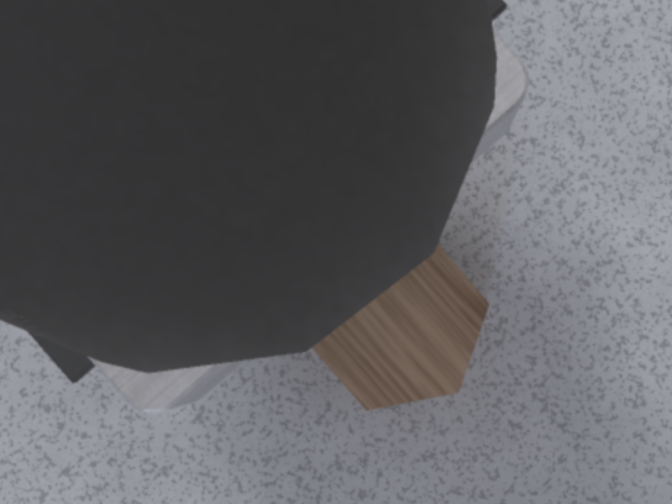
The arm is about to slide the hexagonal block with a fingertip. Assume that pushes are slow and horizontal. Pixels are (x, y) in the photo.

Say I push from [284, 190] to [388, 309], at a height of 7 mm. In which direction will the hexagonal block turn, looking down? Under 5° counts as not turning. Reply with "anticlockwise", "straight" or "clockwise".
straight
